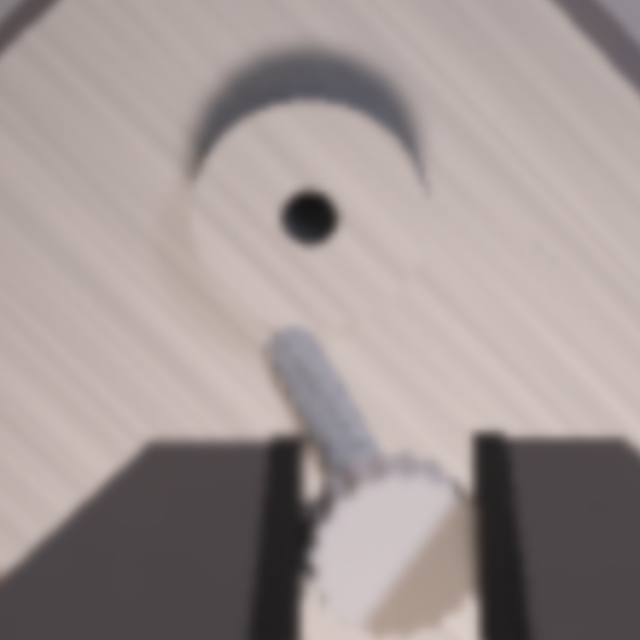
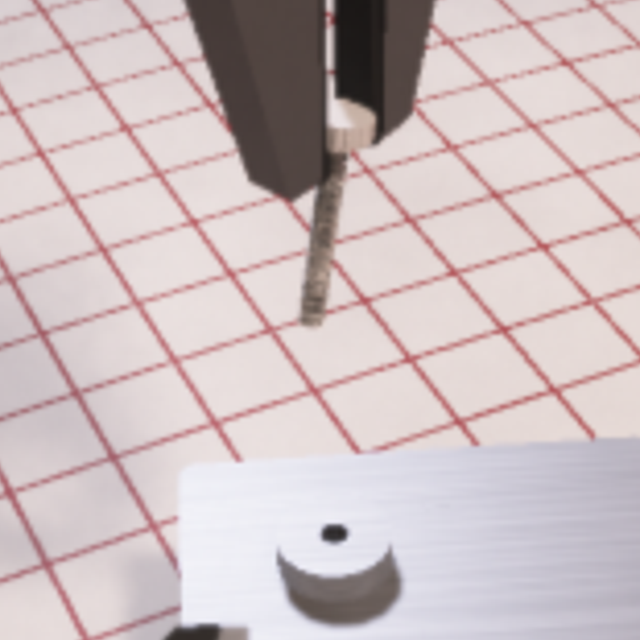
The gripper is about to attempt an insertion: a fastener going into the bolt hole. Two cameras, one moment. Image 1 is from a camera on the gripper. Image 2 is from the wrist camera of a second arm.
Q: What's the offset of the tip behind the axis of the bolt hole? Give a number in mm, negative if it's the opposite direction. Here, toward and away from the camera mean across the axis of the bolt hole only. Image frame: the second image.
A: 1.7
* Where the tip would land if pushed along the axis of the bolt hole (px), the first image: x=307, y=183
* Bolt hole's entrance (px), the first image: x=309, y=218
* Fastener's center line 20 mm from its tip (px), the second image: x=328, y=196
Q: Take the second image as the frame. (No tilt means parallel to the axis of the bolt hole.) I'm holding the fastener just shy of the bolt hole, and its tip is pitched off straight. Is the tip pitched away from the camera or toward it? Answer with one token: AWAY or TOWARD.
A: TOWARD
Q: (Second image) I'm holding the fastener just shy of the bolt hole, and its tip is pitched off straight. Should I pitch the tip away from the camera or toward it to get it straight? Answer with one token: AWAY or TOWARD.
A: AWAY
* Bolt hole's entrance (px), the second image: x=334, y=533
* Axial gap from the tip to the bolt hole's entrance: 40.8 mm
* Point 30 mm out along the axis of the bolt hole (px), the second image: x=328, y=386
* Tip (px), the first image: x=291, y=354
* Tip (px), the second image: x=311, y=321
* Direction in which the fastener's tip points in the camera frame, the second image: [-0.17, 0.76, 0.63]
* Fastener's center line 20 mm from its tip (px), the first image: x=353, y=470
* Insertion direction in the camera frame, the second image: [-0.03, 0.66, 0.75]
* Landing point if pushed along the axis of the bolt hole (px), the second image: x=320, y=526
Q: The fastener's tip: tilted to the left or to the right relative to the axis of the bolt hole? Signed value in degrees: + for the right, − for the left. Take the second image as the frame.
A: -8.6
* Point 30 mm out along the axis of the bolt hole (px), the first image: x=299, y=341
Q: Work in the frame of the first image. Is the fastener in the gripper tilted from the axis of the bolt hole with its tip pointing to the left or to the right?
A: Left
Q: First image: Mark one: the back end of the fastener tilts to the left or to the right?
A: right
